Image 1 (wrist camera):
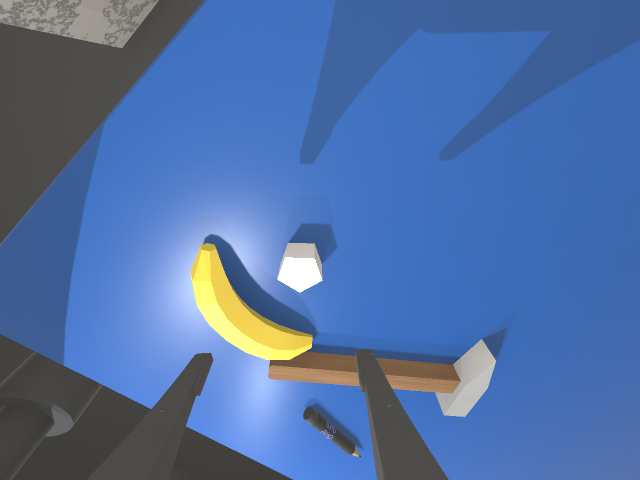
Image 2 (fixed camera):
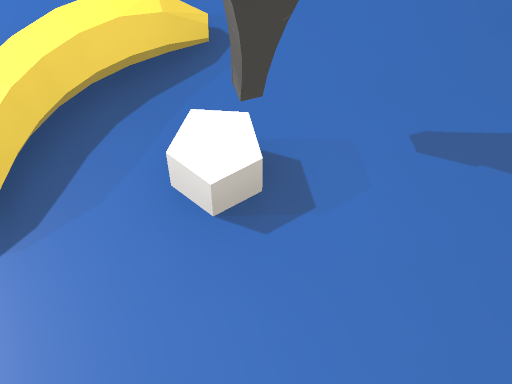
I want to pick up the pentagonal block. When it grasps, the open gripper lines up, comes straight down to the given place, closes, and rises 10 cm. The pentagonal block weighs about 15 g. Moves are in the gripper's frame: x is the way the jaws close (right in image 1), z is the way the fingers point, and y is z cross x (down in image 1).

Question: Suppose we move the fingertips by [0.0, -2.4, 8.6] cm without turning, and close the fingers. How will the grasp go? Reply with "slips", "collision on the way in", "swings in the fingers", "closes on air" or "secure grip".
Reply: closes on air
